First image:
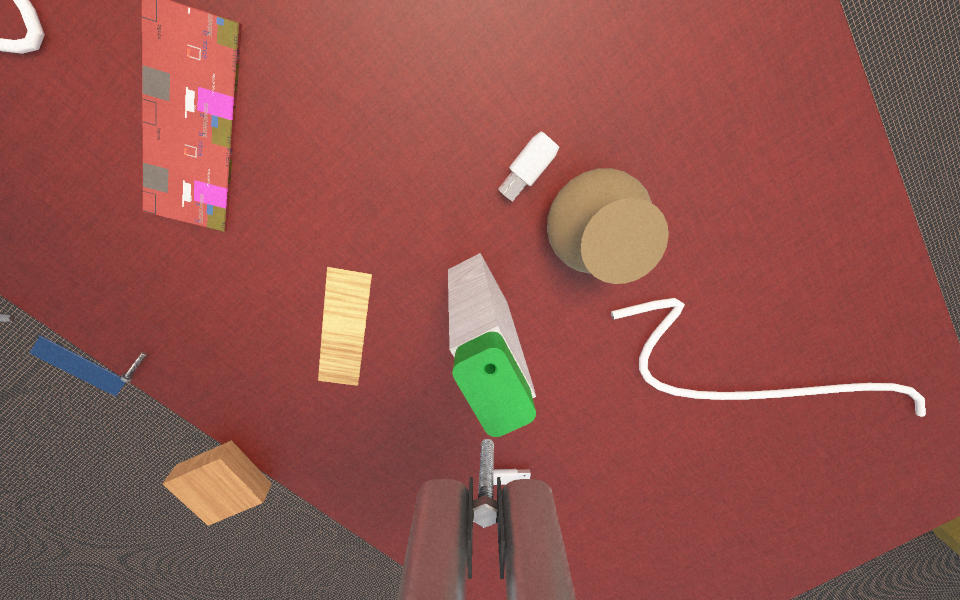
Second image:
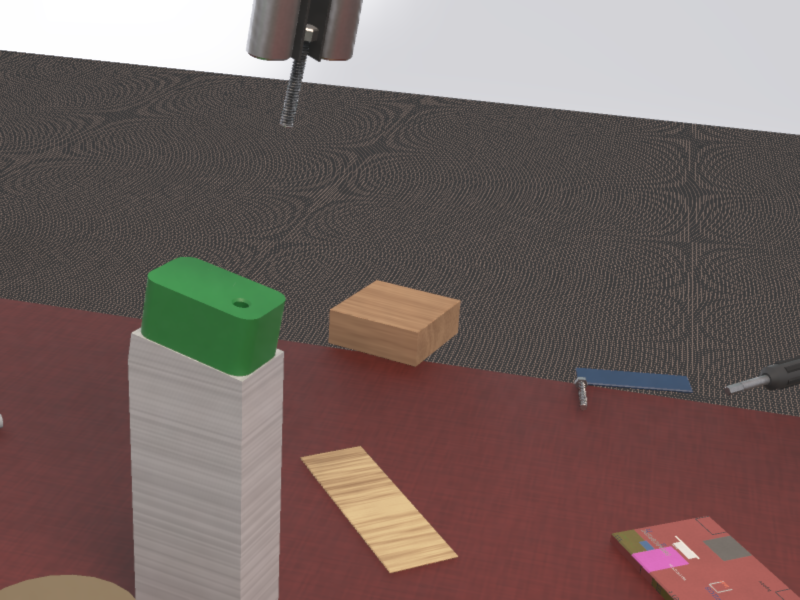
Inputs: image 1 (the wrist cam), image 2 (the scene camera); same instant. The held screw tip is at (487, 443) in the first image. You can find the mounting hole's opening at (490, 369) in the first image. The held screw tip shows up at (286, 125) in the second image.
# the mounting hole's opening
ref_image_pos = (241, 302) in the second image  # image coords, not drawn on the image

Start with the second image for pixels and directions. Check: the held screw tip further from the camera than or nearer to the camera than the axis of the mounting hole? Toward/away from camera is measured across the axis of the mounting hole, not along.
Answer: nearer

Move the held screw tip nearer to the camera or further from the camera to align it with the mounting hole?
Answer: further

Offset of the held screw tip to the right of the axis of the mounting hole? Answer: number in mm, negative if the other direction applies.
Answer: 4

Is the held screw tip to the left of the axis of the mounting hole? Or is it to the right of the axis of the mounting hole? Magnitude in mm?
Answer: right, 4 mm

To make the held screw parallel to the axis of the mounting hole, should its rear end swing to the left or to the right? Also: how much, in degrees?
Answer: left, 2°

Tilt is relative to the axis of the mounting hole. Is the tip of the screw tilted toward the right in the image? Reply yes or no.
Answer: no
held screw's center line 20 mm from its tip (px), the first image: (486, 488)
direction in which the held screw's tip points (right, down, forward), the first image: [0.04, -0.27, 0.96]
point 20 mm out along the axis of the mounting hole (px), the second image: (250, 246)
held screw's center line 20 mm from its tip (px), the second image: (299, 60)
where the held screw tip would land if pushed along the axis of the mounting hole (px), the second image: (254, 308)
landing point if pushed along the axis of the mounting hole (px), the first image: (485, 360)
